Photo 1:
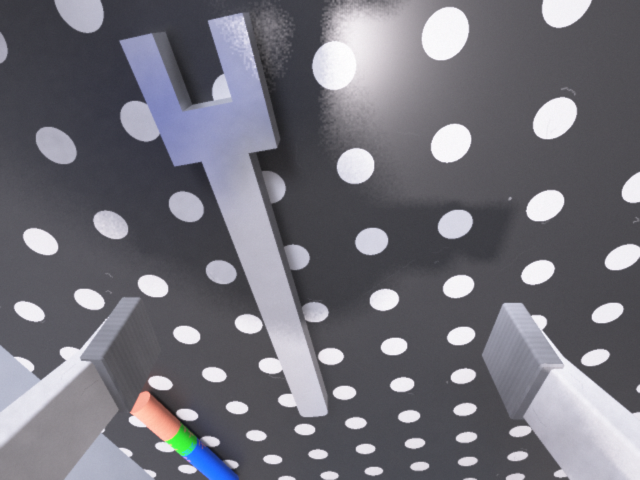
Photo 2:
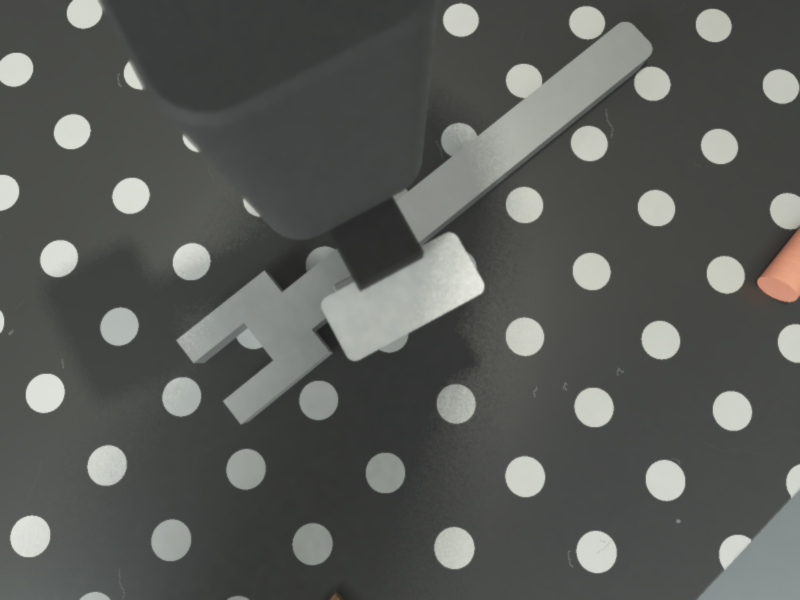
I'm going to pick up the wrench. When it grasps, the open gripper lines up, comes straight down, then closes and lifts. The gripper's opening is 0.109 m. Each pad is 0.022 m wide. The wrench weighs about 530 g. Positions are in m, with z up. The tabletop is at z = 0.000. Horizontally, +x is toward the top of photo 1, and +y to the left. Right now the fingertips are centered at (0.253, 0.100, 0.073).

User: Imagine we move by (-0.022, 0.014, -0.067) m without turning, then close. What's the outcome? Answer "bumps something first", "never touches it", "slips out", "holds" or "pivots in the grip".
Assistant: holds

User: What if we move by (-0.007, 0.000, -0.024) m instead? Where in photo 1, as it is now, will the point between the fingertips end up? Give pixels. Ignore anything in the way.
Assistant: (321, 294)

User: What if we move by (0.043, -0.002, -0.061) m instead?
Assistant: (327, 136)
